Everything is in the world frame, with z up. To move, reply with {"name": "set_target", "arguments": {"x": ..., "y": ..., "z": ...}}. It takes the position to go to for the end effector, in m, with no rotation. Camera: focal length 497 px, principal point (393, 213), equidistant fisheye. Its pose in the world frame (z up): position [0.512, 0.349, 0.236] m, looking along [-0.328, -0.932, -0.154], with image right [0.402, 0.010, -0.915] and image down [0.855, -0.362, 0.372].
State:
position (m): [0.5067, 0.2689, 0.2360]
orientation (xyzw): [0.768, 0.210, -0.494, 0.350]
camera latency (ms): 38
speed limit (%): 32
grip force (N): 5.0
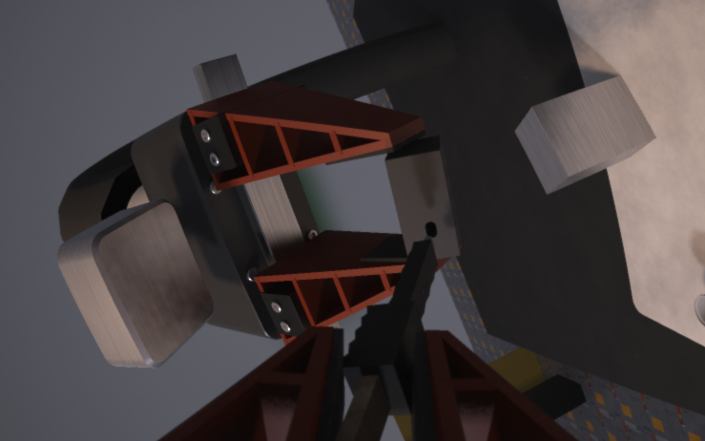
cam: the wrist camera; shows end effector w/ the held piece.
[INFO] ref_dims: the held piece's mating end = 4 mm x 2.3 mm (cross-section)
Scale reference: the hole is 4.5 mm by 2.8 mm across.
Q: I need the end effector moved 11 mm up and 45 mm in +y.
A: {"name": "set_target", "arguments": {"x": 0.5067, "y": 0.3139, "z": 0.2470}}

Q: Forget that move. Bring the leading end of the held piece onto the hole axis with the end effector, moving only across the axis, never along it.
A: {"name": "set_target", "arguments": {"x": 0.5067, "y": 0.2690, "z": 0.2358}}
